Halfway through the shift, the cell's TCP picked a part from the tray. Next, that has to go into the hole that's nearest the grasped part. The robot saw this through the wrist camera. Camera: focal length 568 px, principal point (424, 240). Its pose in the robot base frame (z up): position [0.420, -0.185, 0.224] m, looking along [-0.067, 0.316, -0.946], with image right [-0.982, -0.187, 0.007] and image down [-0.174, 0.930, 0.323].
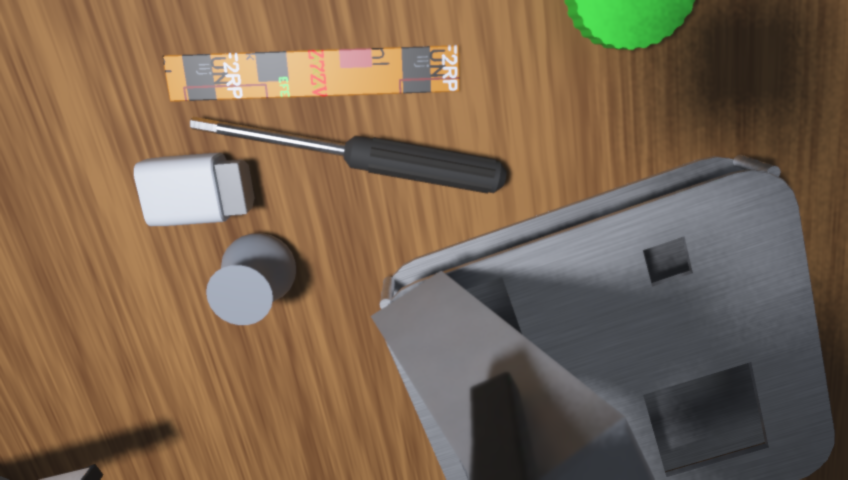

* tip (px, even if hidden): (424, 324)
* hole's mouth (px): (475, 325)
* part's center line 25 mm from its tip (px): (447, 351)
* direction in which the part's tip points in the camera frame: [-0.29, -0.21, 0.93]
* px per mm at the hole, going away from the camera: 2.3
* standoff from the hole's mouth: 9 mm
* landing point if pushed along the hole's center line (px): (424, 313)
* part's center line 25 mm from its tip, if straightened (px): (425, 360)

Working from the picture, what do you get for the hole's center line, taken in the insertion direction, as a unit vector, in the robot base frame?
[0.00, 0.00, -1.00]

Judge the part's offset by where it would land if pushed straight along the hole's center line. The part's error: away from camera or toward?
Toward the camera.

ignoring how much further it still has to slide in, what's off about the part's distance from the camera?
it's too close

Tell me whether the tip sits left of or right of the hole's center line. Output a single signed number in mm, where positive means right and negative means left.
-19

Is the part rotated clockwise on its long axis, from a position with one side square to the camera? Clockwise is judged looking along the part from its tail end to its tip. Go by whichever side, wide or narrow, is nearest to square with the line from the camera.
yes

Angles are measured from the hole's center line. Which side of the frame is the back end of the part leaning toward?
Right

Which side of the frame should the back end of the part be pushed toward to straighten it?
Left

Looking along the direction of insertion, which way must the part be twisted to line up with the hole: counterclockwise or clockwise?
clockwise

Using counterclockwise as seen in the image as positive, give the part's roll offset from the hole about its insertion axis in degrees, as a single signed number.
8

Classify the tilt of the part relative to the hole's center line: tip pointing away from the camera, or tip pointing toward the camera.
away

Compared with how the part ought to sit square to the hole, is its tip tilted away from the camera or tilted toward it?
Away from the camera

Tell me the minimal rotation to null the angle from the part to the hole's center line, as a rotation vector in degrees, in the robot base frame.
[-9, 15, 0]
